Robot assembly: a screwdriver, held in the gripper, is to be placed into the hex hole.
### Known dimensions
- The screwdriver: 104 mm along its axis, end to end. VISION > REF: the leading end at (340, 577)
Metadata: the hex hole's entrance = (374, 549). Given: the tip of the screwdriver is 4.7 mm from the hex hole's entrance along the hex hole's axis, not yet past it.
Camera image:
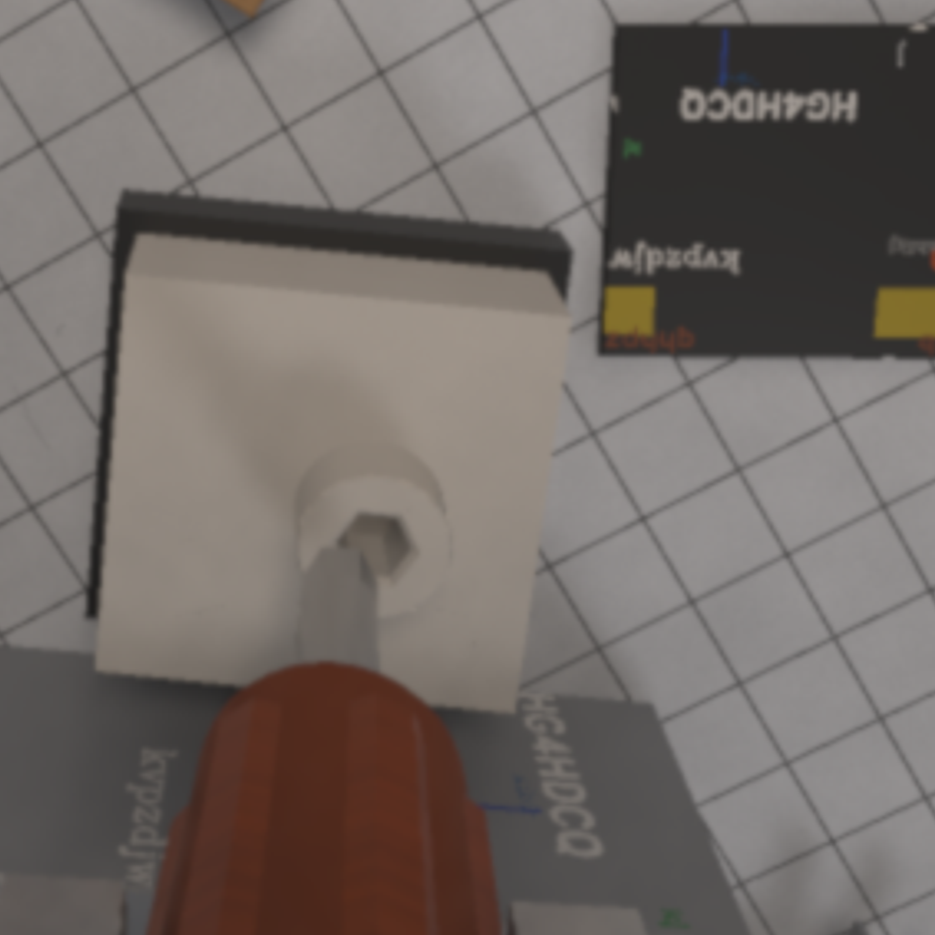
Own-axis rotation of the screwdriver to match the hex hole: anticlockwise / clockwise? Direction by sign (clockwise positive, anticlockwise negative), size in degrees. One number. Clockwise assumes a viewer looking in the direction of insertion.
4
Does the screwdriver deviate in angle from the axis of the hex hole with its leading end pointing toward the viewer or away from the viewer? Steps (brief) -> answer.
Leading end at (340, 577)
50 mm back along its center line: (330, 801)
If it were straight, that would be at (366, 862)
The difference has a component of 59.6 px toward the viewer
At about 9.43 px/mm, that's 59.6 / 9.43 = 6.3 mm
Its rear end leans asin(6.3 / 50) = 7° that way, so its leading end points away from the viewer
Answer: Away
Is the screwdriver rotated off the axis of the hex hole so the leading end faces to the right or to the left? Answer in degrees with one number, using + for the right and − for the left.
3
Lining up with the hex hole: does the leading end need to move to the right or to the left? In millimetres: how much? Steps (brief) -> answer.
Leading end at (340, 577), hex hole at (374, 549)
Gap along the axis ≈ 4.7 mm
Pushed straight in, it lands at (338, 558)
Its miss has a component of 36.6 px to the left
Scale that way ≈ 7.66 px/mm
Offset = 36.6 / 7.66 = 4.8 mm
Answer: 4.8 mm right
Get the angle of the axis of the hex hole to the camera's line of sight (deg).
29
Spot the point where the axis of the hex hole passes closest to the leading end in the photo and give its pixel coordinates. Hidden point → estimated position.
(376, 567)
